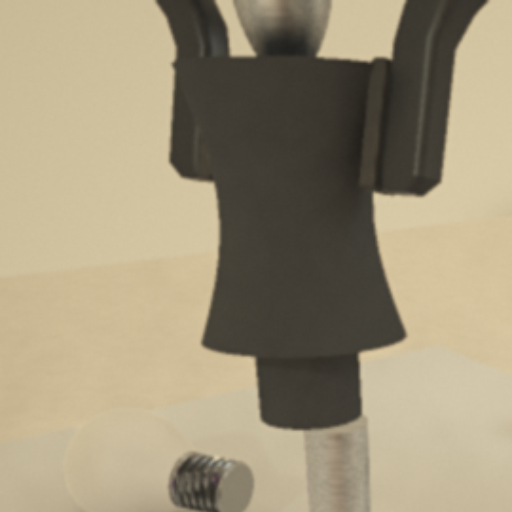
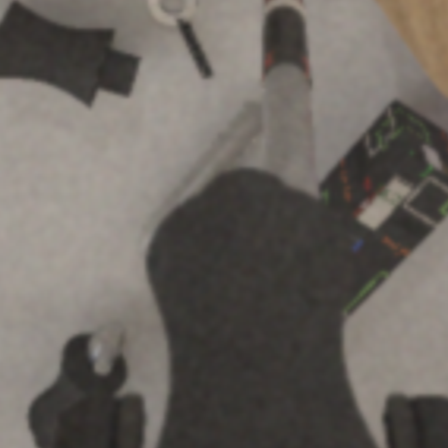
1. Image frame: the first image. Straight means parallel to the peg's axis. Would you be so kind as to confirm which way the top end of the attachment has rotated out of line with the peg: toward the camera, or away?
Away

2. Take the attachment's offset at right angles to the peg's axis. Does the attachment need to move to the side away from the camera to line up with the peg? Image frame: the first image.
Yes

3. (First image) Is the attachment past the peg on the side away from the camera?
No

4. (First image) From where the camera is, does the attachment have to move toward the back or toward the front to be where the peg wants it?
back

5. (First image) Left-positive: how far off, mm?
3.6 mm

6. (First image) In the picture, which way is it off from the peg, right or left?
left

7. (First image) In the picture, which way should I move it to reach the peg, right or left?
right
